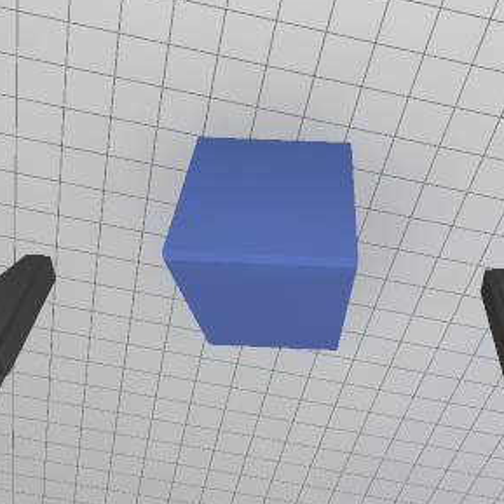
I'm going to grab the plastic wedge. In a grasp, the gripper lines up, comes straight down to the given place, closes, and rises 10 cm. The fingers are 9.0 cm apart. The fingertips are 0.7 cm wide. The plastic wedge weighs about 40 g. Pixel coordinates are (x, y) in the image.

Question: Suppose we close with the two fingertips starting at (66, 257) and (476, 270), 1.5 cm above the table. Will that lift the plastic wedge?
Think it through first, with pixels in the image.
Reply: Way in: clear.
The fingers overlap it by 1.3 cm from their tips.
Width at the pads: 3.3 cm
Once gripped, the pads press on it head-on.
Weight: about 40 g
Center of mass: (270, 257), 0.0 cm horizontally from the middle of where it's gripped
The pads can hold that.
Answer: Yes.
